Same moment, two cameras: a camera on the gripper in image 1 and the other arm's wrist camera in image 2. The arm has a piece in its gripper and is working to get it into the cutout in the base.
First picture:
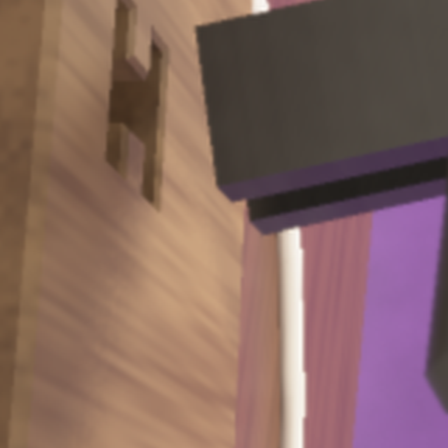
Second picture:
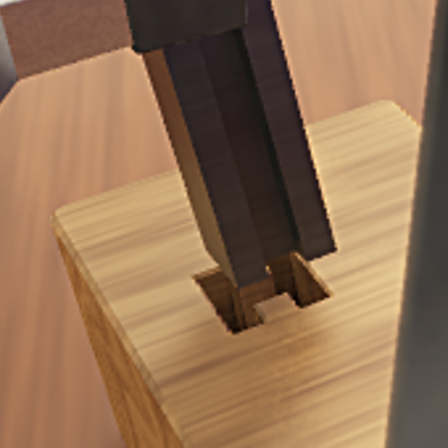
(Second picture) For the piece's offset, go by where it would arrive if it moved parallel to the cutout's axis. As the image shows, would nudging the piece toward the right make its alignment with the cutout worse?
Yes
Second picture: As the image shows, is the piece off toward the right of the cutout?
Yes
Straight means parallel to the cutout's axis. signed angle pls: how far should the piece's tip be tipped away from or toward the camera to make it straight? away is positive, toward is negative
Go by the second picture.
+9°
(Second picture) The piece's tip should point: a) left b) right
a
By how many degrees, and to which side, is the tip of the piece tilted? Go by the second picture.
5° to the right
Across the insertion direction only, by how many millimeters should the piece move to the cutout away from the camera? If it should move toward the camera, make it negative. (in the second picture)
+2.4 mm
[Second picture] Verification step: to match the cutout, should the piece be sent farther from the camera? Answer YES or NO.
YES
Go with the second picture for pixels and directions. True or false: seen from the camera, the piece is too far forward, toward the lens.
True
